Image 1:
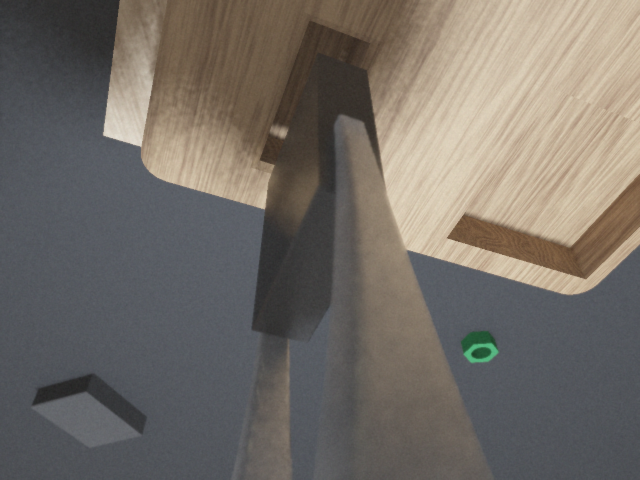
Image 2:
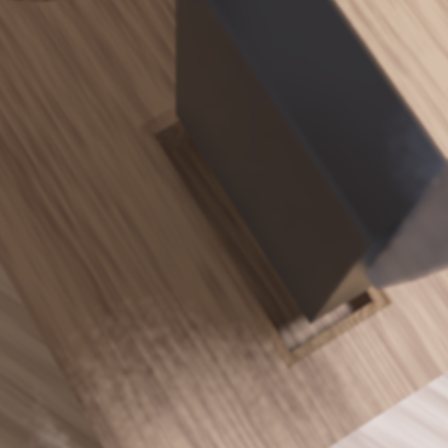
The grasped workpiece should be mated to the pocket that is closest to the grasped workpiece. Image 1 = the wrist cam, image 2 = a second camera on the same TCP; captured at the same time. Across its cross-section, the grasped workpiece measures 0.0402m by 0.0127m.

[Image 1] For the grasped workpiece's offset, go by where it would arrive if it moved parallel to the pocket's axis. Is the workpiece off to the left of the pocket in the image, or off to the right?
It's off to the right.
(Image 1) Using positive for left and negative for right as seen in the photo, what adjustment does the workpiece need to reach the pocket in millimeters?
+1 mm
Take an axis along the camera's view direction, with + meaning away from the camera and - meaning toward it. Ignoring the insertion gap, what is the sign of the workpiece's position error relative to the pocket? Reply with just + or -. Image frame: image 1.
+
